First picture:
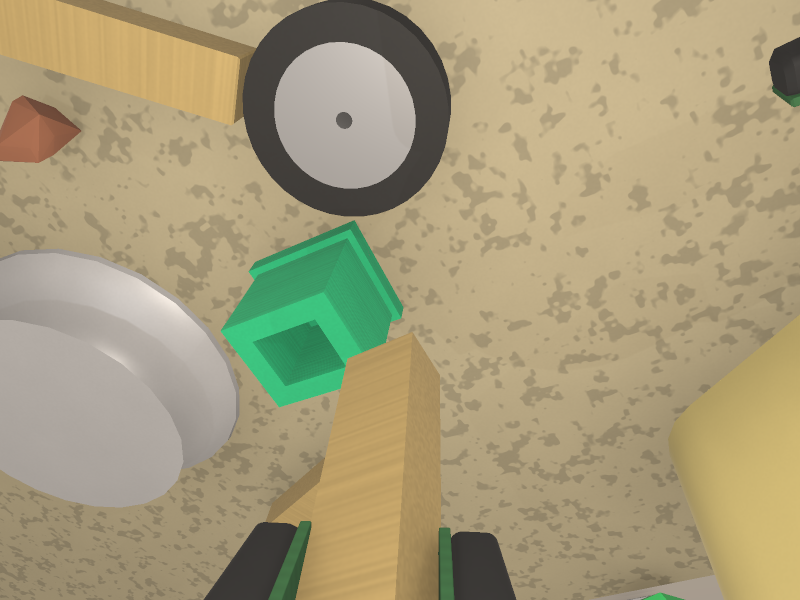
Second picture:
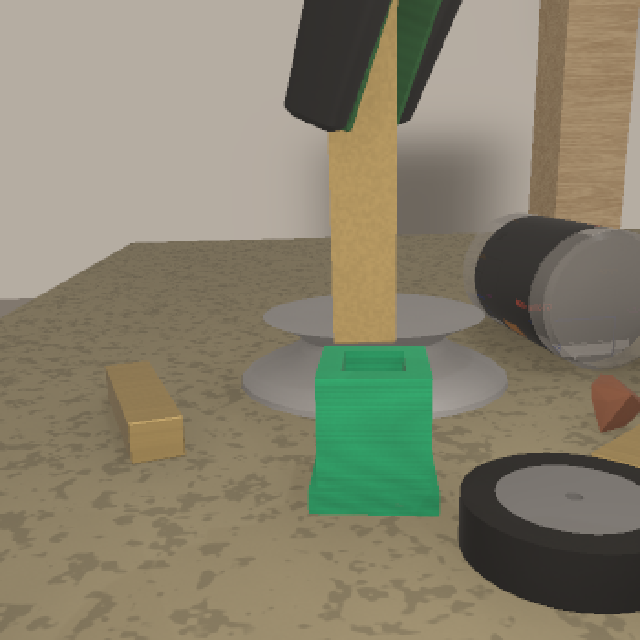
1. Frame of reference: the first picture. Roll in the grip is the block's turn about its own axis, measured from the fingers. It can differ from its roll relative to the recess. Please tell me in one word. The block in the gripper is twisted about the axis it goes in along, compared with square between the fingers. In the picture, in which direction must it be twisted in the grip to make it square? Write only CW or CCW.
CW
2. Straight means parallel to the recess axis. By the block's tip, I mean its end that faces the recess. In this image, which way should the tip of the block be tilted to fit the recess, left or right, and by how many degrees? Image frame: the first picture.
Right, 3 degrees
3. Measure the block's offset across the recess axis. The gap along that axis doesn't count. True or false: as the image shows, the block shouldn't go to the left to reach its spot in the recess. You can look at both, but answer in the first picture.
False
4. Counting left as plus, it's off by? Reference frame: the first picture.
-21 mm
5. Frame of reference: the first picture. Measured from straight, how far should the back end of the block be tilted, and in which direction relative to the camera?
2°, away from the camera
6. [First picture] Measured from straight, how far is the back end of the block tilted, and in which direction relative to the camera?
2°, toward the camera
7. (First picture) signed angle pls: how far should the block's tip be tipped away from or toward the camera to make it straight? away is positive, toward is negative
-2°
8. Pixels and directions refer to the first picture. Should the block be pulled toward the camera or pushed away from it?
pushed
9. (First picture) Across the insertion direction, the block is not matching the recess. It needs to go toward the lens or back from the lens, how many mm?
Back from the lens, 17 mm.
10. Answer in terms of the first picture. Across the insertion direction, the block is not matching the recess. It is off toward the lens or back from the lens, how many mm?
Toward the lens, 17 mm.
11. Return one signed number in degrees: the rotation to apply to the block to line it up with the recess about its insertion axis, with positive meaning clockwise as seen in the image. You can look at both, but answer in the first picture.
3
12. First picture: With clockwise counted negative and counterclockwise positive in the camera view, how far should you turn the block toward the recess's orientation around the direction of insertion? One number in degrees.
-3°
